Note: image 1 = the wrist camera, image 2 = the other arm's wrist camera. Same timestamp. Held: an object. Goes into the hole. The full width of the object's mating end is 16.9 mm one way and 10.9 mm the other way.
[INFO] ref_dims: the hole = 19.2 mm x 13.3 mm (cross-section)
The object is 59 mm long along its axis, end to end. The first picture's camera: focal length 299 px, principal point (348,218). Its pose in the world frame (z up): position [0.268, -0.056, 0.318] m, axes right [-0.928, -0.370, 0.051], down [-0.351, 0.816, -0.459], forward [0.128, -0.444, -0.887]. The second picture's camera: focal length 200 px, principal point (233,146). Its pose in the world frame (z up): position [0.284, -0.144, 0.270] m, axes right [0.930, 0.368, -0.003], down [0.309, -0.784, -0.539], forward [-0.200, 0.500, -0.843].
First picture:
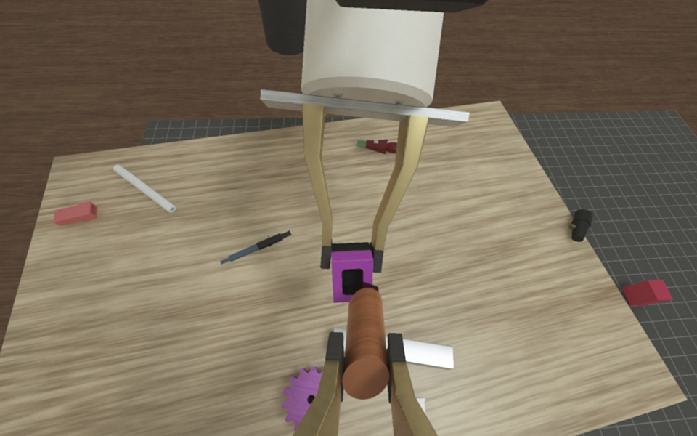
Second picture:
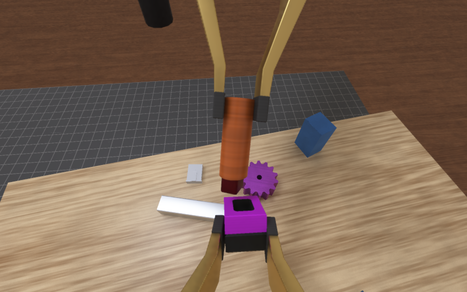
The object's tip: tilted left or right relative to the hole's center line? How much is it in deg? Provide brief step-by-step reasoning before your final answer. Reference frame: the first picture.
Tip at (365,294)
50 mm back along its center line: (365,362)
If it were straight, that would be at (377,367)
The difference has a component of 11.1 px left
At about 2.31 px/mm, that's 11.1 / 2.31 = 4.8 mm
Its back end leans asin(4.8 / 50) = 6° that way, so its tip points right
Answer: right, 6°
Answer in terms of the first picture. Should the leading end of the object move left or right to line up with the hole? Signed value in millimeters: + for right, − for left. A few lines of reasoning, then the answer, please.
Tip at (365,294), hole at (352,282)
Gap along the axis ≈ 10.4 mm
Pushed straight in, it lands at (363,284)
Its miss has a component of 10.4 px right
Scale that way ≈ 1.62 px/mm
Offset = 10.4 / 1.62 = 6.4 mm
Answer: -6.4
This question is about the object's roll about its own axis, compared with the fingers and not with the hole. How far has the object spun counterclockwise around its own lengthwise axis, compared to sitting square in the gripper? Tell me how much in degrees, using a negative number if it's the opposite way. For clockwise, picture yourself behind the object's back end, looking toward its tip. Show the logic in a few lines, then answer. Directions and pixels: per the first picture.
Across its tip, its midline runs from (357,292) to (373,297)
Square in the fingers, that would run from (356,294) to (374,294)
So it's rolled about 21° clockwise
Answer: -21
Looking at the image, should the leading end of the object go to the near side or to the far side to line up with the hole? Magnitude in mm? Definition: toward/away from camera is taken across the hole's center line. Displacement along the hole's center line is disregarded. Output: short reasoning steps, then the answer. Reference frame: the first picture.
The first picture: tip at (365,294), hole at (352,282)
The second picture: tip at (232,189), hole at (242,204)
Let g be the gap along the axis, d the offset away from the first picture's camera, and s the offset to the right in the first picture
s ≈ 6.4 mm
In the first picture it looks 8.0 mm out along the axis: 0.58 g + 0.81 d - 0.02 s = 8.0
In the second picture it looks 10.1 mm out along the axis: 0.92 g + 0.39 d - 0.08 s = 10.1
Solving: g = 10.5 mm, d = 2.5 mm
Answer: near side, 2.5 mm
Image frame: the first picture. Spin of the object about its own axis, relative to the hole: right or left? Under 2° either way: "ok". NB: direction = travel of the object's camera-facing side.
right
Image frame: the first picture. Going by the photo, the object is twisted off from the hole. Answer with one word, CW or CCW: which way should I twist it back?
CCW
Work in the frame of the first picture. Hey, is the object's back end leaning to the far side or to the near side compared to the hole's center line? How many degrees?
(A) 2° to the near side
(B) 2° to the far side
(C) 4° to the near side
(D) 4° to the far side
C
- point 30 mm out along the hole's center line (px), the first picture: (356,316)
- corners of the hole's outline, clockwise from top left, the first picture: (341,269), (363,268), (363,294), (342,295)
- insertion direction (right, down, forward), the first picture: [-0.05, -0.40, 0.92]
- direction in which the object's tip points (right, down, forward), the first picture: [0.05, -0.34, 0.94]
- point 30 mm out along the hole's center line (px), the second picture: (241,160)
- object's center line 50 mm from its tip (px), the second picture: (238,113)
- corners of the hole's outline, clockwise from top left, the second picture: (232,199), (250,198), (255,210), (233,211)
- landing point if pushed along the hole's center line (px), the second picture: (232,203)
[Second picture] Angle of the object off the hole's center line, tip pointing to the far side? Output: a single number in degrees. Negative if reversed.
3
